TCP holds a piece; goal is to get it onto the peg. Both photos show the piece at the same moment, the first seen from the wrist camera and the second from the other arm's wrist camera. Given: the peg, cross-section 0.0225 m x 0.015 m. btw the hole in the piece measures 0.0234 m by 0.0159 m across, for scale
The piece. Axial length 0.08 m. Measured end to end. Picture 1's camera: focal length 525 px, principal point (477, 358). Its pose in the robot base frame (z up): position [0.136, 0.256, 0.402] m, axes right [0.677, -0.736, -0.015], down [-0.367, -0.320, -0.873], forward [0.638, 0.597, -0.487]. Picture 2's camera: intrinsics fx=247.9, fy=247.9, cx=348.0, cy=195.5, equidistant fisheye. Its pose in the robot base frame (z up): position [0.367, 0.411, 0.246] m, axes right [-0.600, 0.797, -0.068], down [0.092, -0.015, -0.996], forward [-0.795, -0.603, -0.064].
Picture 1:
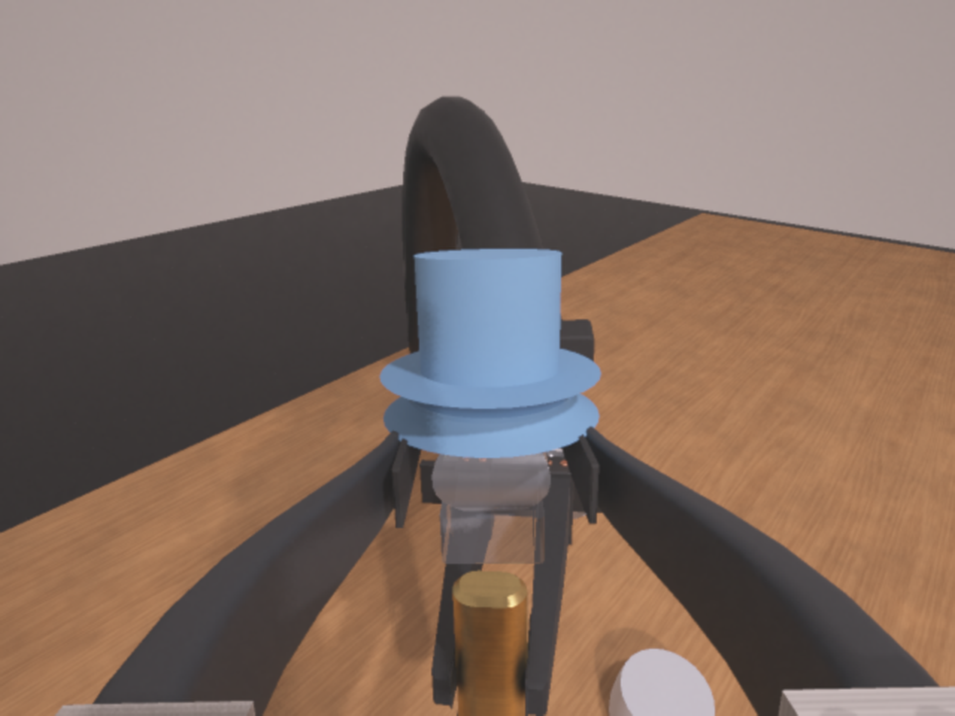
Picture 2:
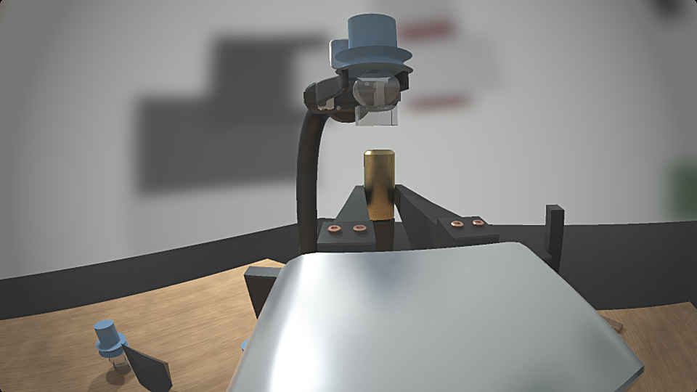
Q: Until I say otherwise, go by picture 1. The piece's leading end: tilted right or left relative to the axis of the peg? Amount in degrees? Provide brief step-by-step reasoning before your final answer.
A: Leading end at (492, 541)
50 mm back along its center line: (489, 372)
If it were straight, that would be at (489, 372)
The difference has a component of 0.0 px right
At about 3.9 px/mm, that's 0.0 / 3.9 = 0.0 mm
Its rear end leans asin(0.0 / 50) = 0° that way
Answer: 0°
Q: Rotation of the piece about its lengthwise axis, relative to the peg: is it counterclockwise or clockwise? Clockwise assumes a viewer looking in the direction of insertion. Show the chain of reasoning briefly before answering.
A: Across its leading end, its midline runs from (444, 541) to (541, 541)
Matched to the peg, that would run from (444, 539) to (541, 542)
So it's rolled about 3° counterclockwise
Answer: Counterclockwise
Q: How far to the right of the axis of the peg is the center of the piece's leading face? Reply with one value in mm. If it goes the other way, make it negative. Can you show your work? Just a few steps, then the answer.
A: Leading end at (492, 541), peg at (489, 583)
Gap along the axis ≈ 17.6 mm
Pushed straight on, it lands at (493, 593)
Its miss has a component of 4.0 px right
Scale that way ≈ 3.38 px/mm
Offset = 4.0 / 3.38 = 1.2 mm
Answer: +1.2
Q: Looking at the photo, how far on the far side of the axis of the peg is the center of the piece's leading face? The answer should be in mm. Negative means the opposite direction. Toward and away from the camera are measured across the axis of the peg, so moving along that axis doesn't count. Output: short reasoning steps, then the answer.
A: Picture 1: leading end at (492, 541), peg at (489, 583)
Picture 2: leading end at (375, 125), peg at (379, 150)
Let g be the gap along the axis, d the offset away from picture 1's camera, and s the offset to the right in picture 1
s ≈ 1.2 mm
In picture 1 it looks 10.9 mm out along the axis: 0.77 g + 0.63 d = 10.9
In picture 2 it looks 17.9 mm out along the axis: 0.99 g - 0.11 d - 0.02 s = 17.9
Solving: g = 17.6 mm, d = -4.2 mm
Answer: -4.2
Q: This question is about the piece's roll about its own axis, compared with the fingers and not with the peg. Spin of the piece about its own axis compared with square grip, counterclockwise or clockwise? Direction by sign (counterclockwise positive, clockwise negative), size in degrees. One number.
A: -2
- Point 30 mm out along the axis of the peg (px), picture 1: (487, 494)
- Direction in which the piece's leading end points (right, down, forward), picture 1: [0.02, 0.96, 0.28]
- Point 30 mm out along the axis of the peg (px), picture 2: (378, 108)
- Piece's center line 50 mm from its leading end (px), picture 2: (373, 58)
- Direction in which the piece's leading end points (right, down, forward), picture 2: [0.03, 0.96, 0.29]
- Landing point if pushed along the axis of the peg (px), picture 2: (376, 149)
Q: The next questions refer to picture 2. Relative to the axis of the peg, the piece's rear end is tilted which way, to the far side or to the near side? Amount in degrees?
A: 0°
